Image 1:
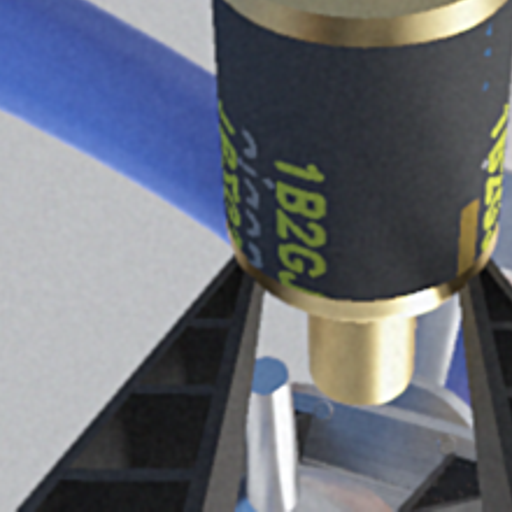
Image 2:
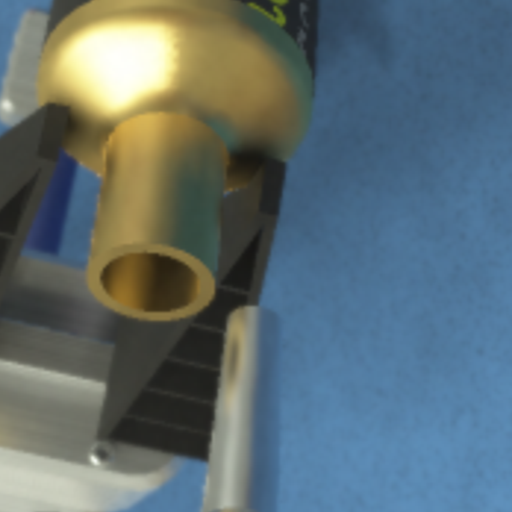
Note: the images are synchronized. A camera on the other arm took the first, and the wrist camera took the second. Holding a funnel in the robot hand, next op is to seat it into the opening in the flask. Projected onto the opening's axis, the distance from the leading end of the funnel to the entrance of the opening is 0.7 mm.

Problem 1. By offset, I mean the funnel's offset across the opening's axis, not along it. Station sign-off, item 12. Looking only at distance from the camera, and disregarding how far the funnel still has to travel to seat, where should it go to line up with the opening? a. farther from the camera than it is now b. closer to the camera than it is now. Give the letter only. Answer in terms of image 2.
b
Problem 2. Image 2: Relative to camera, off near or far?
Far
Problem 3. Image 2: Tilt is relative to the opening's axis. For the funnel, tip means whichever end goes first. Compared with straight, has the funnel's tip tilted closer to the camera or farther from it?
Farther from the camera.
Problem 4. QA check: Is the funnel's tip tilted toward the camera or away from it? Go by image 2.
The tip is tilted 2.1° away from the camera.
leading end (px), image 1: (265, 375)
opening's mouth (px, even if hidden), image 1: (360, 361)
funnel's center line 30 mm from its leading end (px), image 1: (274, 489)
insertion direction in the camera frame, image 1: [0.01, -0.85, -0.53]
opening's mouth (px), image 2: (150, 283)
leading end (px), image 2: (255, 323)
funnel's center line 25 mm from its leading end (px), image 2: (241, 490)
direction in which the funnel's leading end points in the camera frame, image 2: [0.08, -0.72, 0.68]
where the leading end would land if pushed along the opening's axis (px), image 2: (255, 318)
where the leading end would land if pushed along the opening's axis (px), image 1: (265, 372)
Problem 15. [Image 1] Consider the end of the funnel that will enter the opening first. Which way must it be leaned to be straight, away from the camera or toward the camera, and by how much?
Away from the camera, 1.9°
